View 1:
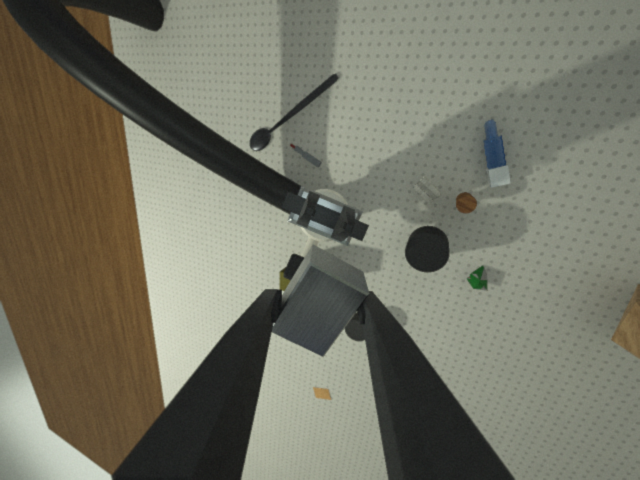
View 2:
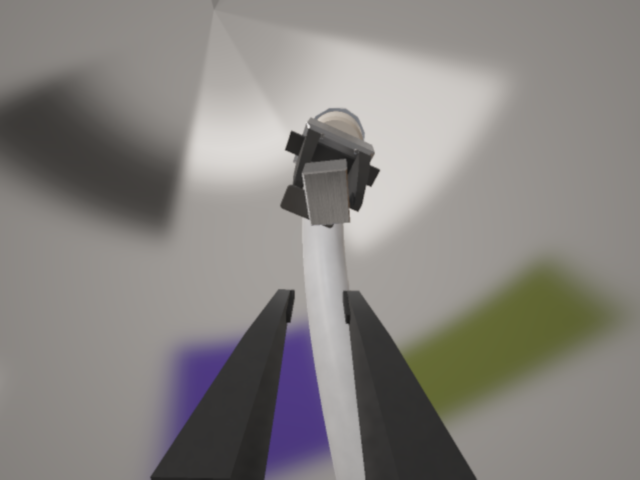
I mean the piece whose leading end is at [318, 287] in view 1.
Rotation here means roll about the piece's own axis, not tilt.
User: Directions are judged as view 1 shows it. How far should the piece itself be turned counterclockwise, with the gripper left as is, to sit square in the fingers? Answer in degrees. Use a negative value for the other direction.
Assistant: 29

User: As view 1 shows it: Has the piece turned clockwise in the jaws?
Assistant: Yes

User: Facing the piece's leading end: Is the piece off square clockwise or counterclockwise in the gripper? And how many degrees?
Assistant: Counterclockwise, 29°
